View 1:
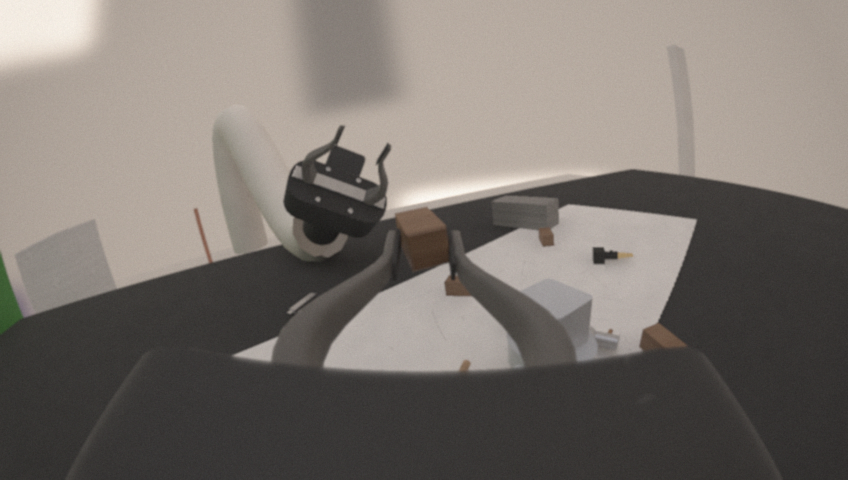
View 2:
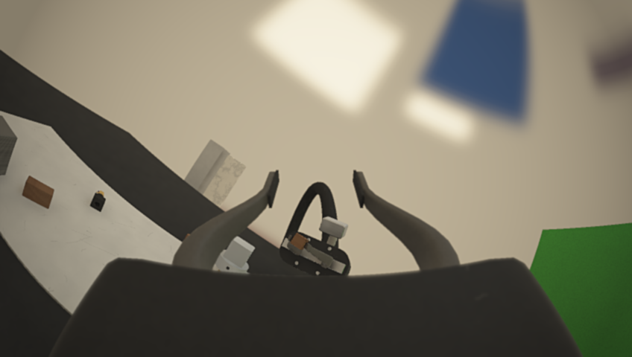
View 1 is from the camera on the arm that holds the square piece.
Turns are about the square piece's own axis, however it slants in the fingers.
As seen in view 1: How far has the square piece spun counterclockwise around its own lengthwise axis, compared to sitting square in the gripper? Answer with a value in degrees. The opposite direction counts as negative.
9
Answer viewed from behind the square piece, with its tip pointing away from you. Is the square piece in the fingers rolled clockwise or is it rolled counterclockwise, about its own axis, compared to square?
Counterclockwise
